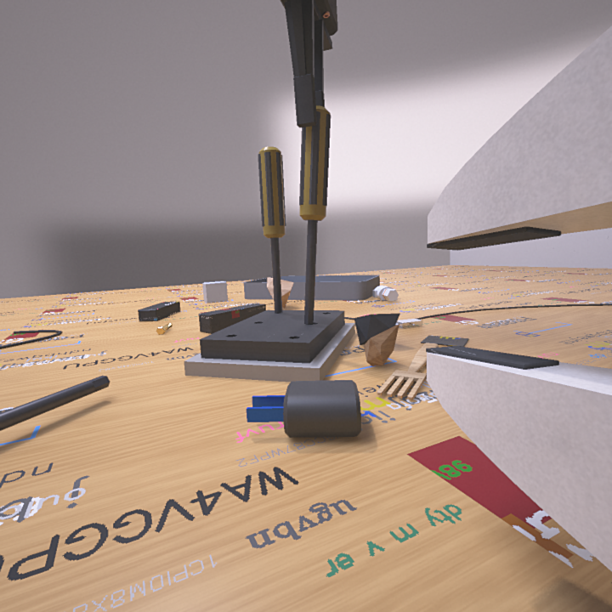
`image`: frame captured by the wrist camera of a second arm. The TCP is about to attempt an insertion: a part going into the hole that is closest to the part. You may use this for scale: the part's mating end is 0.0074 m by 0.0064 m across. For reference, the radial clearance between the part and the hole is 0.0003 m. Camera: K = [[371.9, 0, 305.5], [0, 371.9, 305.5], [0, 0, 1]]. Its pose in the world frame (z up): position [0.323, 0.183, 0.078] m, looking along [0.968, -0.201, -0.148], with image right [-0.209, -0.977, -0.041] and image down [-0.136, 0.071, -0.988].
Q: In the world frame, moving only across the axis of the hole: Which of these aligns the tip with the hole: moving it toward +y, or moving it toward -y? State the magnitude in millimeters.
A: -y, 3.9 mm

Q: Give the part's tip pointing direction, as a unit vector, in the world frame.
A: [0.02, 0.07, -1.00]

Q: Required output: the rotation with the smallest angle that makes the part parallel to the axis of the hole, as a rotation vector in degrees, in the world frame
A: [-4, 1, 0]

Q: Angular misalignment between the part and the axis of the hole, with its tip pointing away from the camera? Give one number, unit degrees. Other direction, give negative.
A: 0

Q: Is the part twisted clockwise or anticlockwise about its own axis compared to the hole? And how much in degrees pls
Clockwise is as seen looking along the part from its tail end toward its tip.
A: Hard to tell from this view: probably between 16° clockwise and 32° anticlockwise. A closer look or another angle would help.

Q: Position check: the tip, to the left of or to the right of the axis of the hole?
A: Left

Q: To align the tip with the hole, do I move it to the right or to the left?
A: Right

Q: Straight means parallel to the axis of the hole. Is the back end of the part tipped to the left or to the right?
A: right

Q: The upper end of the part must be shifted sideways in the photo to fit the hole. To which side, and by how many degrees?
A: Left, 4°

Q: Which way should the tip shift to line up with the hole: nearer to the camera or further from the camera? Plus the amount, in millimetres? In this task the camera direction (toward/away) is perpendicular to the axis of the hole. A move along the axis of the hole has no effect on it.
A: Can't tell exactly from this view: probably between 6.0 mm nearer and 10.0 mm further. A closer look or another angle would help.

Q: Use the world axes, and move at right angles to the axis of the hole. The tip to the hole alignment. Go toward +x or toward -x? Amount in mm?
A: Unclear from this view: probably between 6.0 mm -x and 6.0 mm +x. I'd look again from closer, or from another side.
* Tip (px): (308, 323)
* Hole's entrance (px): (312, 323)
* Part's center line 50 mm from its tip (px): (311, 257)
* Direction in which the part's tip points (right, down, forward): [-0.04, 0.99, 0.15]

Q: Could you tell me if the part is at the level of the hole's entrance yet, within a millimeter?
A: Yes
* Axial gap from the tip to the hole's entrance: 0.6 mm
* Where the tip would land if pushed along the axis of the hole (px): (308, 324)
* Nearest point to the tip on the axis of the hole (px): (312, 322)
